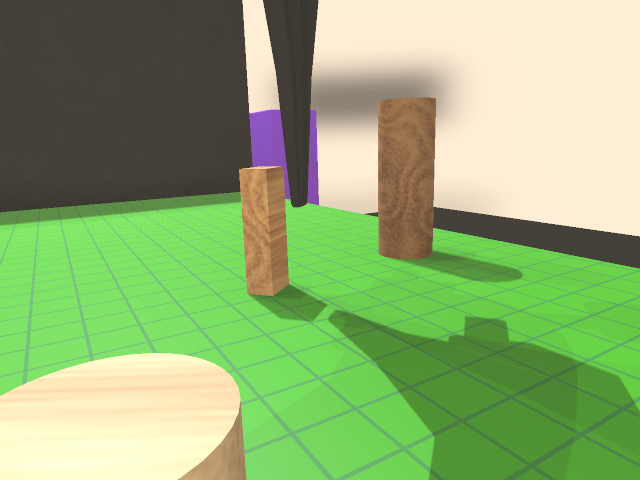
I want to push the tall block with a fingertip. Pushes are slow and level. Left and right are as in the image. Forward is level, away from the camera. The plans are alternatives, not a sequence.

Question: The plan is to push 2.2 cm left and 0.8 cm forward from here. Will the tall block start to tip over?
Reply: Yes.

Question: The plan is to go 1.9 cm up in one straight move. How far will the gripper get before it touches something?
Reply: All the way
